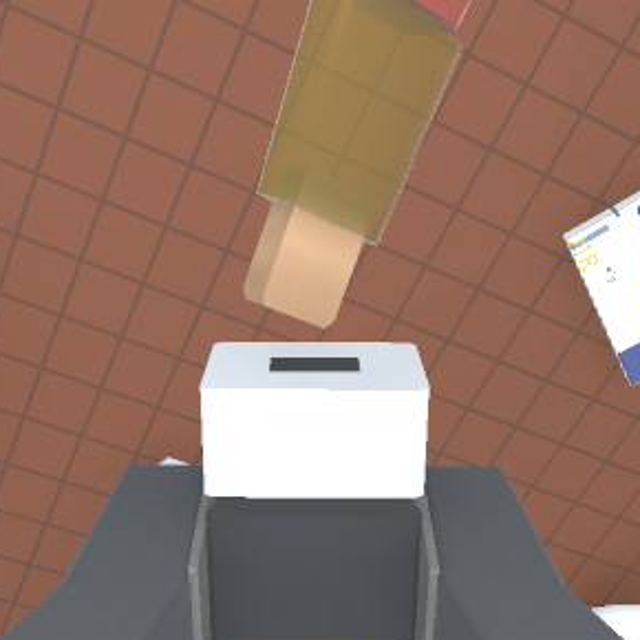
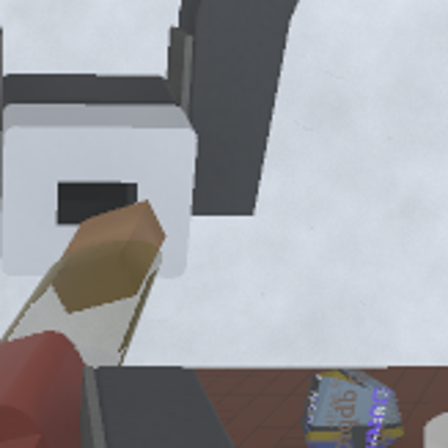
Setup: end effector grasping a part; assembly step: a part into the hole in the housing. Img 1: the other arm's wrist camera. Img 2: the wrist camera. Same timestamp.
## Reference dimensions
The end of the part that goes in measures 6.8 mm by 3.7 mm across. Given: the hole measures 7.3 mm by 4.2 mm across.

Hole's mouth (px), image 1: (314, 364)
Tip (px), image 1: (285, 314)
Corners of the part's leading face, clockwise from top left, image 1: (245, 299), (263, 305), (324, 329), (305, 322)
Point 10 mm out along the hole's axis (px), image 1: (315, 237)
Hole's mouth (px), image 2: (96, 204)
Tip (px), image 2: (126, 223)
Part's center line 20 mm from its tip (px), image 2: (58, 349)
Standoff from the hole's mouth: 3.9 mm
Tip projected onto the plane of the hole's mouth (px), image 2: (122, 210)
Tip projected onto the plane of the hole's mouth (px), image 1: (285, 362)
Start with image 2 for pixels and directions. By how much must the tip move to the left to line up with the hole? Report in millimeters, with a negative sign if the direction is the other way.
2.1
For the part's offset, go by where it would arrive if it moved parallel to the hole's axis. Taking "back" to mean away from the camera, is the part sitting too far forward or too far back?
too far back
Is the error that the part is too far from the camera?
Yes
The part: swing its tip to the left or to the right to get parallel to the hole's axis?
Left
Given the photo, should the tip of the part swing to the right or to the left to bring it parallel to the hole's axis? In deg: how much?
Left, 23 deg
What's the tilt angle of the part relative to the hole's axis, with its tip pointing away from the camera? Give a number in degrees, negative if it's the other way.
-7
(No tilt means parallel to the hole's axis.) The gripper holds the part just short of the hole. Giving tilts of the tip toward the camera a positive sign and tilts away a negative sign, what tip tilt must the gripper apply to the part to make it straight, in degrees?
-7°
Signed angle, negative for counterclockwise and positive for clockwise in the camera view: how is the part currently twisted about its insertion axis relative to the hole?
-28°
